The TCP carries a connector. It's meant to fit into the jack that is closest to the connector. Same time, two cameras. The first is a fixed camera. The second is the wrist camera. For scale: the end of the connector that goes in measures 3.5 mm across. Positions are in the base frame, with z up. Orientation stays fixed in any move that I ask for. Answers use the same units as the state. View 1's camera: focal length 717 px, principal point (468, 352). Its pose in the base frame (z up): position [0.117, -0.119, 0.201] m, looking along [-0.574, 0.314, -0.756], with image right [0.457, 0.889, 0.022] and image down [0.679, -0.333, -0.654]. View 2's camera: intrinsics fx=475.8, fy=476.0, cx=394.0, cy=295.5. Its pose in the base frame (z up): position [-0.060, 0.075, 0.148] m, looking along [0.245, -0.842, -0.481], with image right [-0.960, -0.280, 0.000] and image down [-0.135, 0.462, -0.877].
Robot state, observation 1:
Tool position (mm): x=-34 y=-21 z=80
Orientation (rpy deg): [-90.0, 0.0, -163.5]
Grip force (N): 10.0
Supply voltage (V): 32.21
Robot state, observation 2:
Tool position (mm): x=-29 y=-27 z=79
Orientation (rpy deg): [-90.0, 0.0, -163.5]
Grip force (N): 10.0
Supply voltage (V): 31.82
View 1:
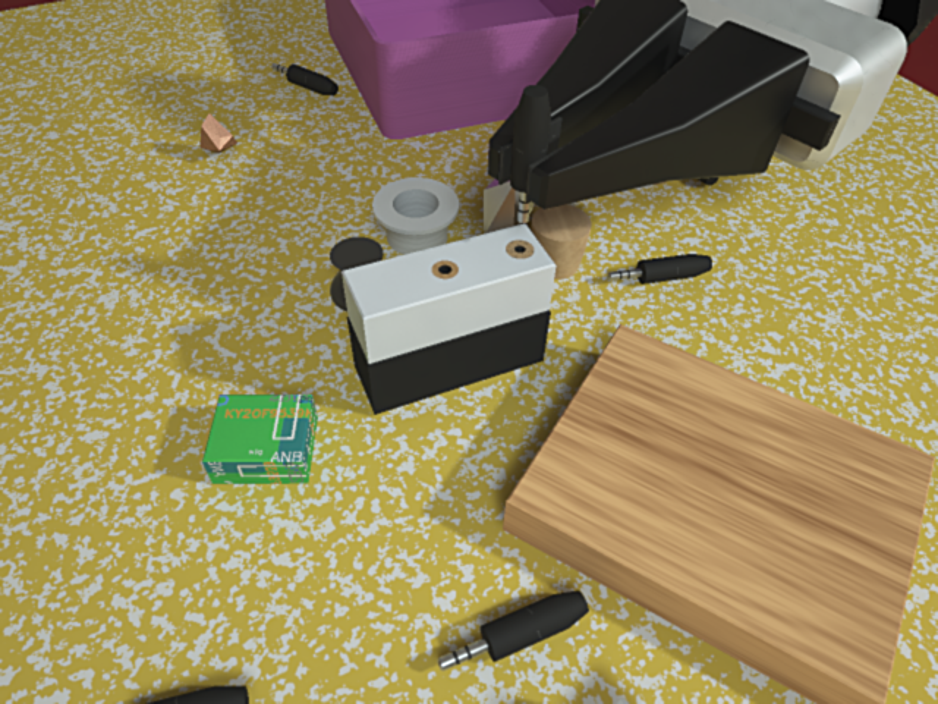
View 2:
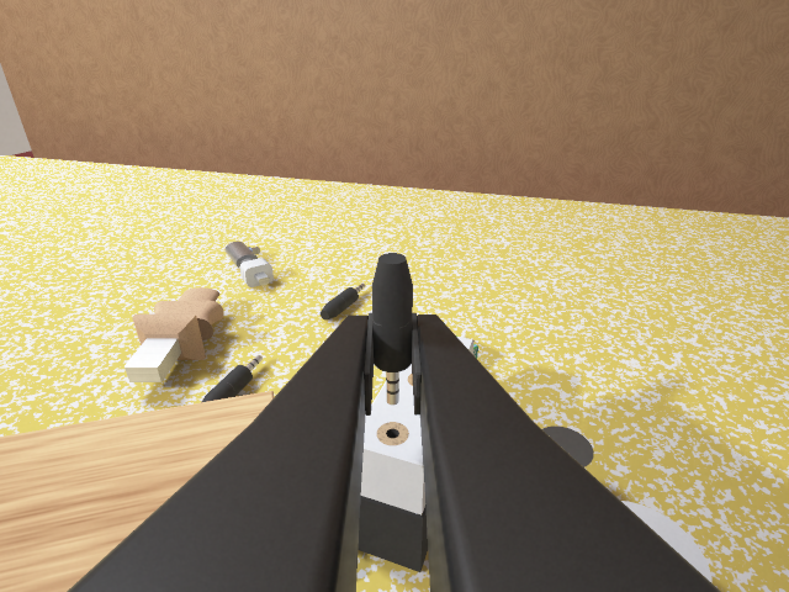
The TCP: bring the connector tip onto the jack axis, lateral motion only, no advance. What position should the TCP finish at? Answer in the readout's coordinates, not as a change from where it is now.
x=-29 y=-27 z=79

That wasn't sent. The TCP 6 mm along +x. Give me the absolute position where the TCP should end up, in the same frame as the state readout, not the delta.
x=-23 y=-27 z=79
